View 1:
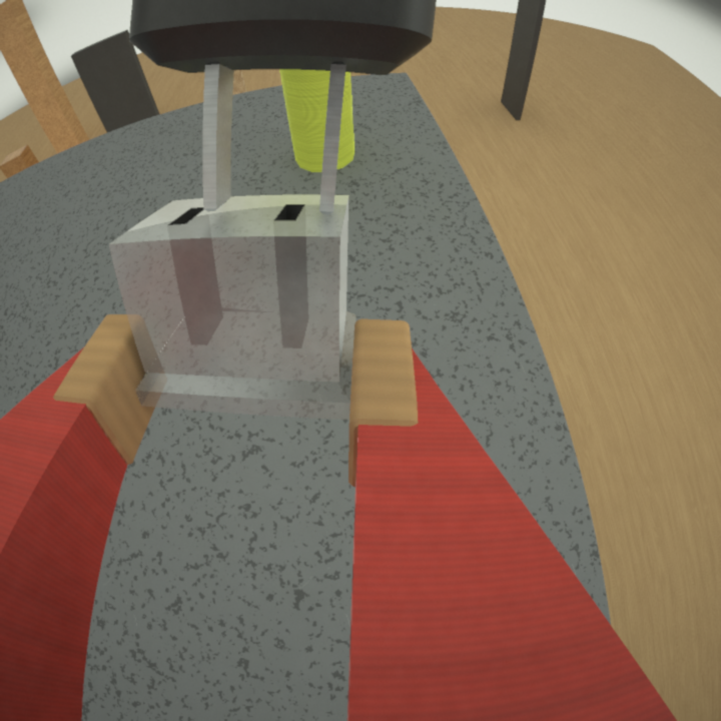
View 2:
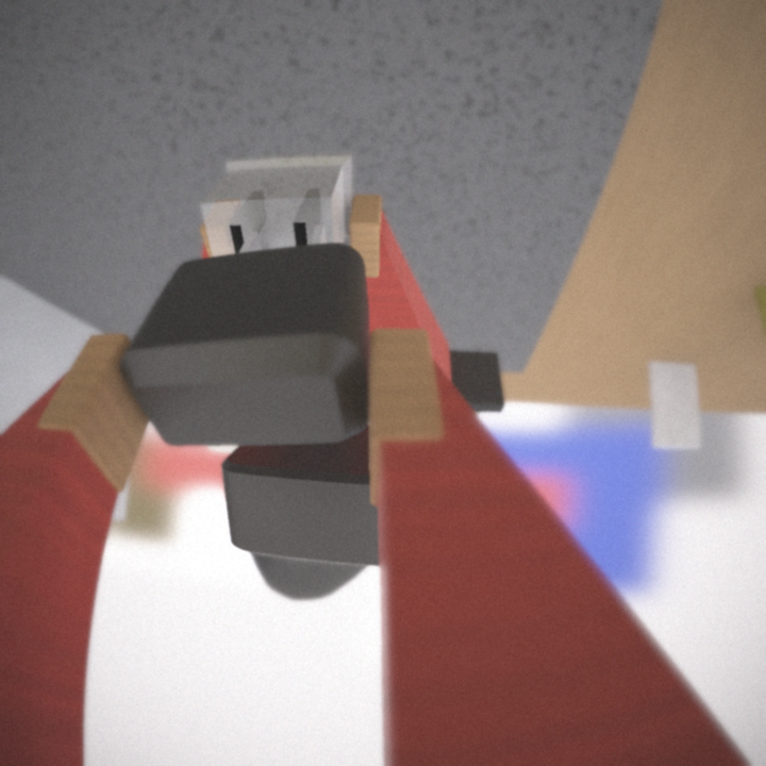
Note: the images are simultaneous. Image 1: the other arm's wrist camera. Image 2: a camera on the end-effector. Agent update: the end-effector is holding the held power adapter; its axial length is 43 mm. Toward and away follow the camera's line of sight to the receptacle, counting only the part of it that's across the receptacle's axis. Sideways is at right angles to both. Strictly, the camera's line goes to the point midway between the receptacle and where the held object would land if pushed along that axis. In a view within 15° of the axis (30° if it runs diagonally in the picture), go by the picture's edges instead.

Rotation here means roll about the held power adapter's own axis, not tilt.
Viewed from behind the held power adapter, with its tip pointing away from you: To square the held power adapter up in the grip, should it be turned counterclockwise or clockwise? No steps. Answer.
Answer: clockwise

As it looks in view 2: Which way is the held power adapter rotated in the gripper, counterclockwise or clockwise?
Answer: counterclockwise
